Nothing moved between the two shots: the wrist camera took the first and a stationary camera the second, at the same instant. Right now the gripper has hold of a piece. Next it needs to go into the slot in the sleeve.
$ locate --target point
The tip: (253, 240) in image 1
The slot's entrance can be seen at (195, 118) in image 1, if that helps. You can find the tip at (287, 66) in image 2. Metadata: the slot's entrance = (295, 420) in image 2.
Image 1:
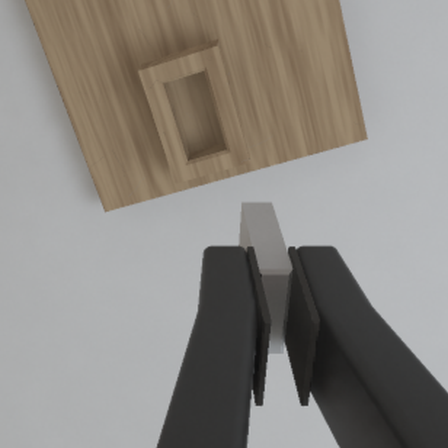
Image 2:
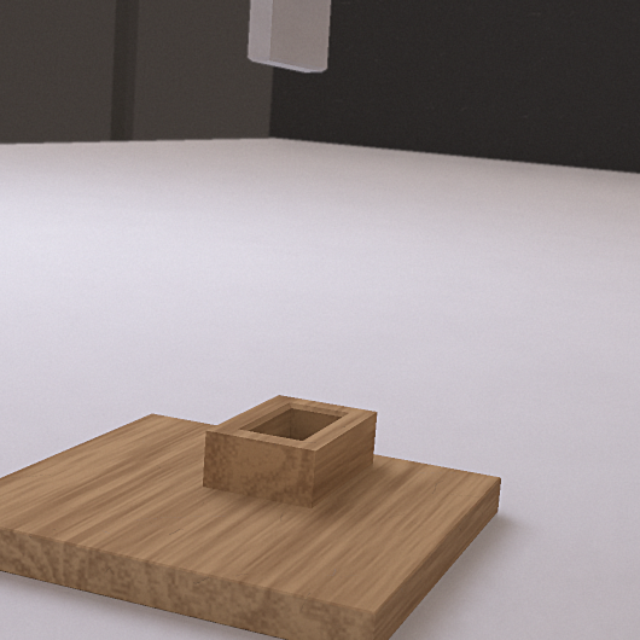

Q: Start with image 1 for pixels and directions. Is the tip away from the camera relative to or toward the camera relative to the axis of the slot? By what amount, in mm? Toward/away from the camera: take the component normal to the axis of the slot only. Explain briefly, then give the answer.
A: Image 1: tip at (253, 240), slot at (195, 118)
Image 2: tip at (287, 66), slot at (295, 420)
Let g be the gap along the axis, d the offset away from image 1's camera, and s the offset to the right in image 1
s ≈ 15.6 mm
In image 1 it looks 24.9 mm out along the axis: 0.26 g + 0.96 d - 0.13 s = 24.9
In image 2 it looks 78.6 mm out along the axis: 0.96 g + 0.2 d + 0.17 s = 78.6
Solving: g = 77.7 mm, d = 7.0 mm
So: Away, 7.0 mm
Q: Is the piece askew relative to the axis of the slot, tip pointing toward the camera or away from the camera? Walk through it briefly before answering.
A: Tip at (253, 240)
20 mm back along its center line: (264, 287)
If it were straight, that would be at (256, 280)
The difference has a component of 6.7 px away from the camera
At about 4.43 px/mm, that's 6.7 / 4.43 = 1.5 mm
Its rear end leans asin(1.5 / 20) = 4° that way, so its tip points toward the camera
So: Toward
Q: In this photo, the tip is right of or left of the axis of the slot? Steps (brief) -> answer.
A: Tip at (253, 240), slot at (195, 118)
Gap along the axis ≈ 77.3 mm
Pushed straight in, it lands at (244, 140)
Its miss has a component of 49.6 px right
Scale that way ≈ 3.18 px/mm
Offset = 49.6 / 3.18 = 15.6 mm
So: Right
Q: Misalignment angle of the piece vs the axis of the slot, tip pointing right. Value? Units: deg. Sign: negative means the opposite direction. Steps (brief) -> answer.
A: Tip at (253, 240)
20 mm back along its center line: (264, 287)
If it were straight, that would be at (256, 280)
The difference has a component of 8.2 px right
At about 5.05 px/mm, that's 8.2 / 5.05 = 1.6 mm
Its rear end leans asin(1.6 / 20) = 5° that way, so its tip points left
So: -5
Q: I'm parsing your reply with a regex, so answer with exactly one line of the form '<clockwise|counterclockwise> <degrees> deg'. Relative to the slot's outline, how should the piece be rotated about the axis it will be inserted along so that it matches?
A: counterclockwise 18 deg
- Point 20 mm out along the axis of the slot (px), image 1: (193, 135)
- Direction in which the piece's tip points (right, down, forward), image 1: [0.00, -0.52, 0.85]
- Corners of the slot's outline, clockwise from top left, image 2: (243, 428), (291, 404), (344, 413), (300, 439)
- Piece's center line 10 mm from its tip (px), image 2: (290, 21)
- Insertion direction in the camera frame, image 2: [-0.08, 0.98, 0.19]
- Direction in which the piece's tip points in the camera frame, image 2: [-0.06, 1.00, 0.08]
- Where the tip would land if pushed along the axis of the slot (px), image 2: (265, 401)
